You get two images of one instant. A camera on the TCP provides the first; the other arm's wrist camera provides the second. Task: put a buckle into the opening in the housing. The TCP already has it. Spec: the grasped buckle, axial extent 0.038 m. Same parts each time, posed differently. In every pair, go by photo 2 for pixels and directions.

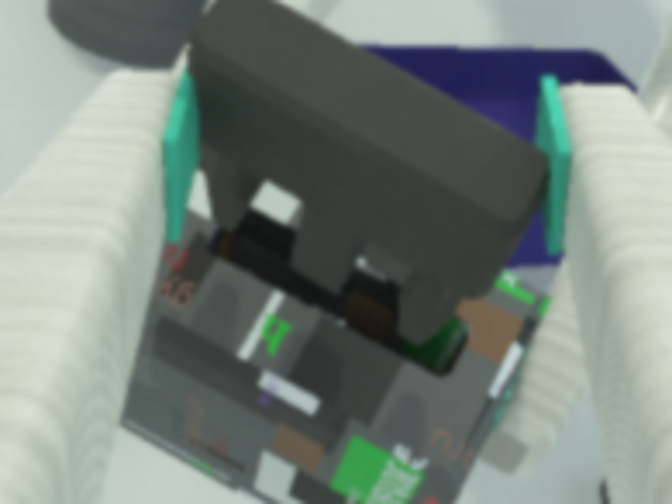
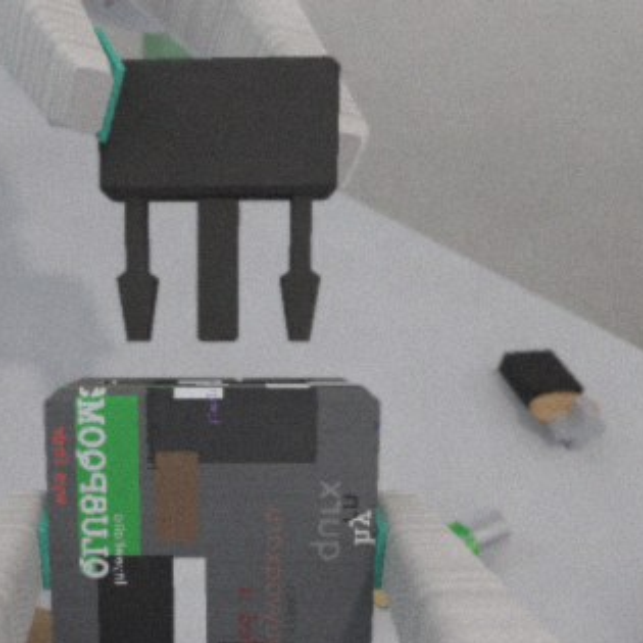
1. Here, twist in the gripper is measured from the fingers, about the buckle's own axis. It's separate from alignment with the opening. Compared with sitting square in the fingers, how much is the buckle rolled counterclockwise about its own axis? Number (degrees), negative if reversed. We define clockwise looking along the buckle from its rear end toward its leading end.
-28
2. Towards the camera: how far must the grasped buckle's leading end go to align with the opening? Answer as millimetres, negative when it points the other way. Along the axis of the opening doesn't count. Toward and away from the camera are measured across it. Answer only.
0.1
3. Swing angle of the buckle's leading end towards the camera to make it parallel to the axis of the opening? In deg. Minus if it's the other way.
0
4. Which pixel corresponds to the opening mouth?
(205, 382)
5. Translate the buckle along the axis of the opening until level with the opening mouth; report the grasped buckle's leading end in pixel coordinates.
(218, 382)

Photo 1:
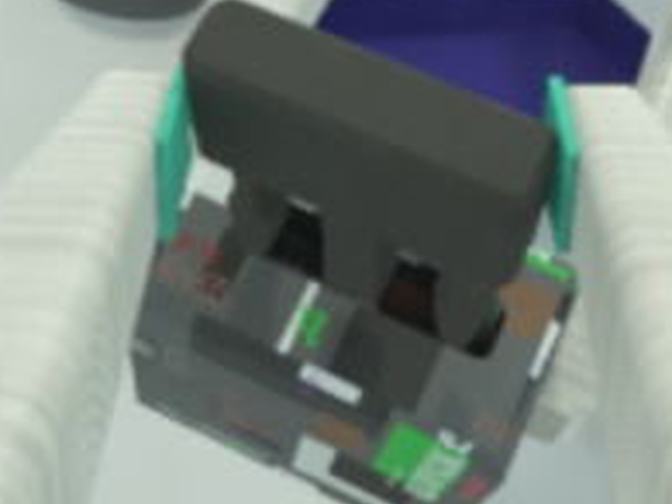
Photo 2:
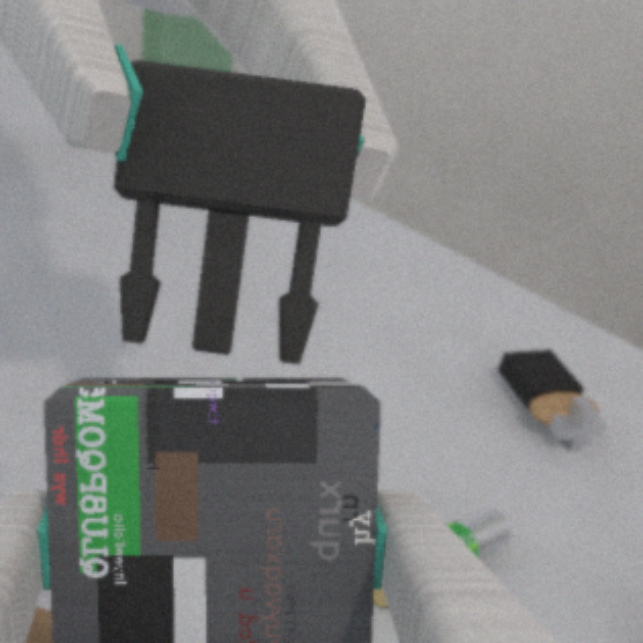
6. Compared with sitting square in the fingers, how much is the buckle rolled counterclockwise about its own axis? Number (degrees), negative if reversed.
-24
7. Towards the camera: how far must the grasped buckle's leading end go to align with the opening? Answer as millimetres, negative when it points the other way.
2.2
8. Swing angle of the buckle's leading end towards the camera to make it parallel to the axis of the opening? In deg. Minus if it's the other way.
3
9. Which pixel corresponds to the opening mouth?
(205, 382)
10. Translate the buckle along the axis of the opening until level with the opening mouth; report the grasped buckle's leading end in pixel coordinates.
(211, 381)

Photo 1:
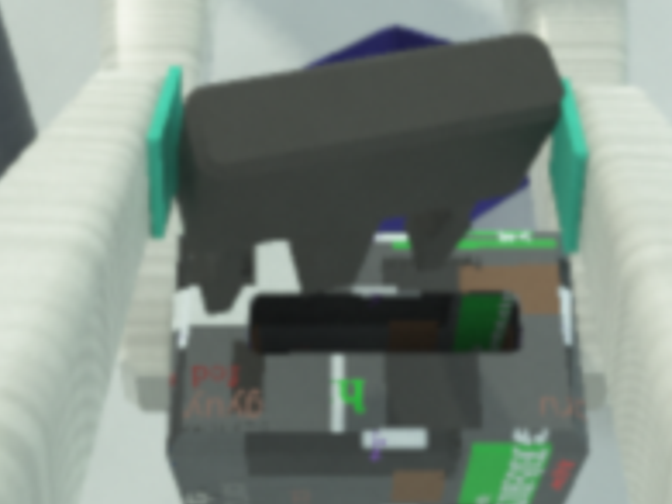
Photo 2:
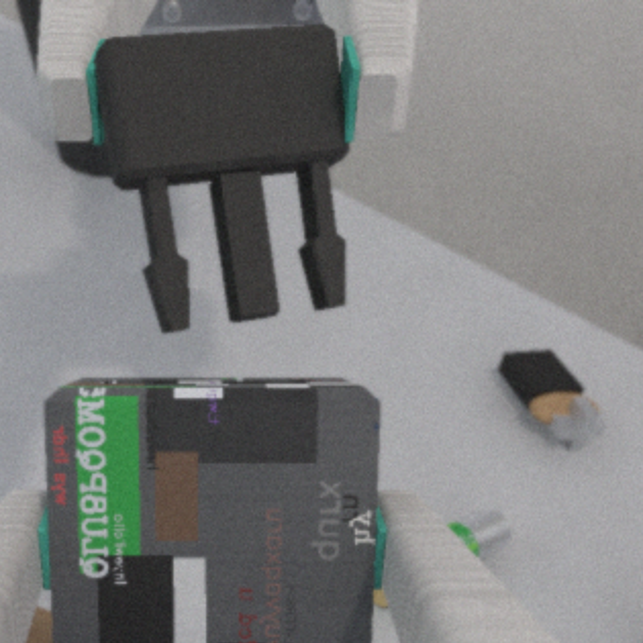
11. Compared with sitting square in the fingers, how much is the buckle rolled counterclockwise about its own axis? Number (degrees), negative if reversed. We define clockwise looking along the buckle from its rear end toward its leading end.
18
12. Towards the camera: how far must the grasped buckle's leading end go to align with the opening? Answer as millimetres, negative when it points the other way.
-2.6
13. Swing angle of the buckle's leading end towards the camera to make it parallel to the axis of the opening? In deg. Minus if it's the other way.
-2
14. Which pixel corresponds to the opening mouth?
(205, 382)
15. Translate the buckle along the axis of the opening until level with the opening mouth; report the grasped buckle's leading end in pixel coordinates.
(254, 383)

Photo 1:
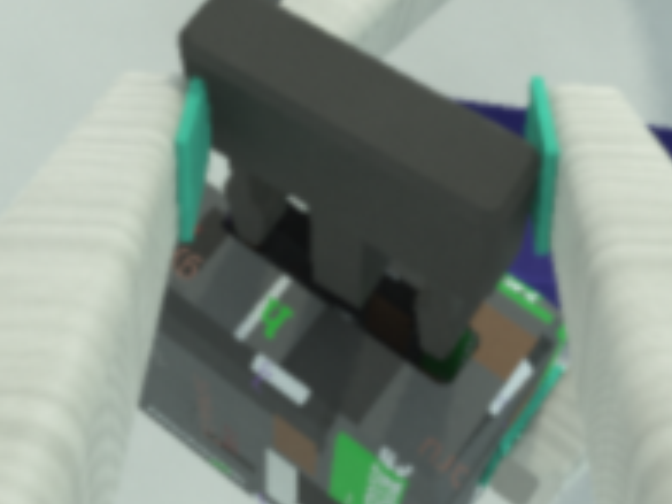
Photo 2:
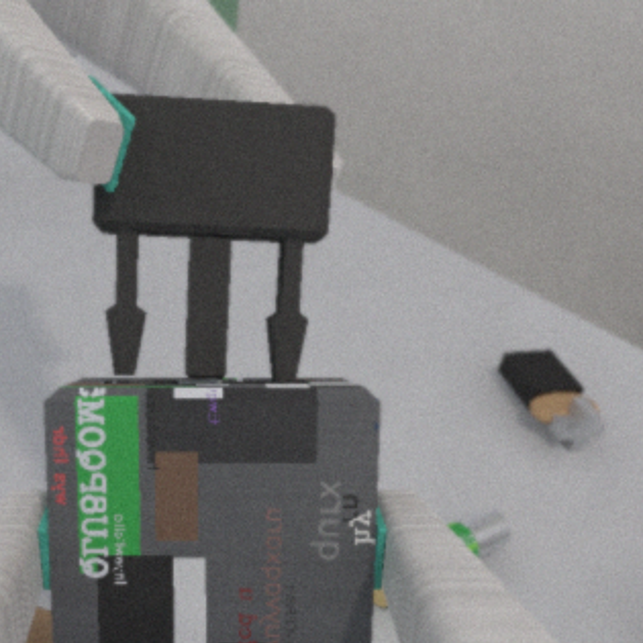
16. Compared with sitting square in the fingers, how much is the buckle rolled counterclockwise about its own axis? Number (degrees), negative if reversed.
-31
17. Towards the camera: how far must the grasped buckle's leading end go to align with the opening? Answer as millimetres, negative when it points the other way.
-0.5
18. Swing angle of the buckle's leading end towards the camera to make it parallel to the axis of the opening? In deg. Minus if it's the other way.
-1
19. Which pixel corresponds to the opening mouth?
(205, 382)
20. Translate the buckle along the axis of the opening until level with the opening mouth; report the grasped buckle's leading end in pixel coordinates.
(204, 382)
